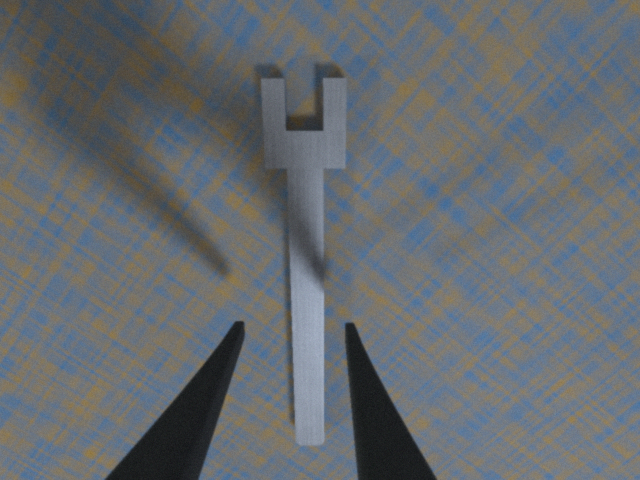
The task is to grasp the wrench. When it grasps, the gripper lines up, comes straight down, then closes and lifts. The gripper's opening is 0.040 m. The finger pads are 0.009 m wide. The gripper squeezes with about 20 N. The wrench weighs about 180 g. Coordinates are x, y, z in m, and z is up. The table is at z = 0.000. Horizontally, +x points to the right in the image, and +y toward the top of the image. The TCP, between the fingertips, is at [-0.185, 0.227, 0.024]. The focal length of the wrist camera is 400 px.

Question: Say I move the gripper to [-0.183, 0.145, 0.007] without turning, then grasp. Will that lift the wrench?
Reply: No

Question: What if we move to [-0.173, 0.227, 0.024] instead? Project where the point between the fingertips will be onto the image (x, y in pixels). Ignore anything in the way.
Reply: [325, 329]

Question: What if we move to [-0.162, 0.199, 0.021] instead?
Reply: [350, 382]

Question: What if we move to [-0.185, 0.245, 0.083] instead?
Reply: [278, 391]

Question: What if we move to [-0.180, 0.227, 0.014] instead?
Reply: [309, 316]
